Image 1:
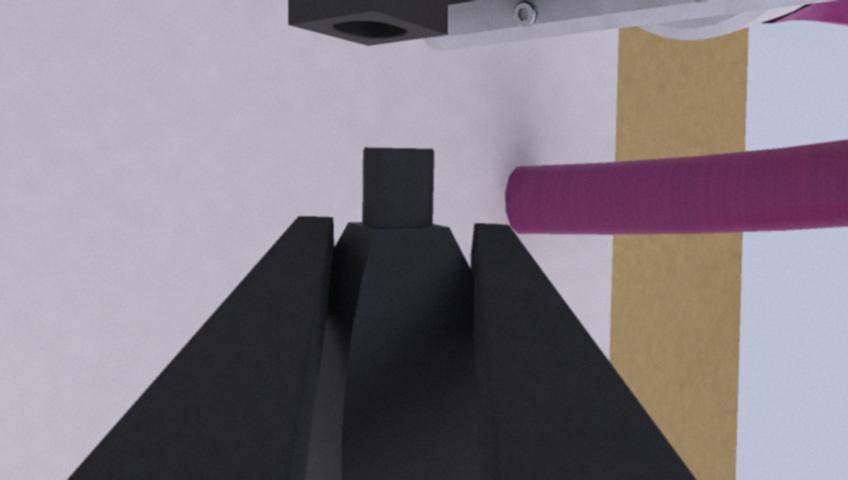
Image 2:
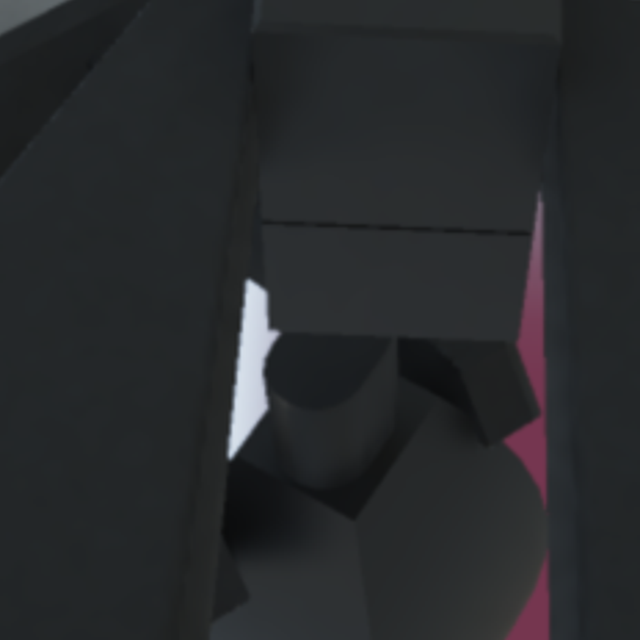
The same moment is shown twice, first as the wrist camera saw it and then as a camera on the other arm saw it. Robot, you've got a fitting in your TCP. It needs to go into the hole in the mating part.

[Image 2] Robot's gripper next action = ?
Tilt the fitting's back end 3° left and 2° away from the camera, pivoting on its tip. Turn it 30° clockwise, as seen from its back end. Move the fitting 3.4 mm right and 0.6 mm away from the camera. Then slide it straight in.
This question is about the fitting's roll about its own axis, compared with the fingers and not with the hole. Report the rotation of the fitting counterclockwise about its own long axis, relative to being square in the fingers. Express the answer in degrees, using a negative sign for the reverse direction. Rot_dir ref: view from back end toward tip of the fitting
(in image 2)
-25
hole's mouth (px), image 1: x=370, y=30
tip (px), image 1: x=399, y=147
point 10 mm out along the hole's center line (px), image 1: x=371, y=119
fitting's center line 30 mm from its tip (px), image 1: x=394, y=406
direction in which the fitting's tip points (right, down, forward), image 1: [0.02, -0.99, -0.12]
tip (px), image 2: x=329, y=347
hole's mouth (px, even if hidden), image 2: x=399, y=206
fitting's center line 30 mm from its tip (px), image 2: x=354, y=585
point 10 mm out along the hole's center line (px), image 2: x=394, y=307
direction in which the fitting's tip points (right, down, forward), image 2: [-0.01, -0.60, -0.80]
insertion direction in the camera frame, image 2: [0.04, -0.57, -0.82]
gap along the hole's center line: 13.3 mm
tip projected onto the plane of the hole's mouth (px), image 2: x=328, y=216
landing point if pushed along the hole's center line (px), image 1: x=398, y=27
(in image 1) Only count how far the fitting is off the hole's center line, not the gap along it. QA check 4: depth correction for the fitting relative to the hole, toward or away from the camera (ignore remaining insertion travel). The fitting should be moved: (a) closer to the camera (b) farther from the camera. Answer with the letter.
b
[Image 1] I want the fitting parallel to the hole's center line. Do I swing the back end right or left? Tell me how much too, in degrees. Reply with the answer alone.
right, 1°
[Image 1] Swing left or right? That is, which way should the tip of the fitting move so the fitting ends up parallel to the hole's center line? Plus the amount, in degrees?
left, 1°
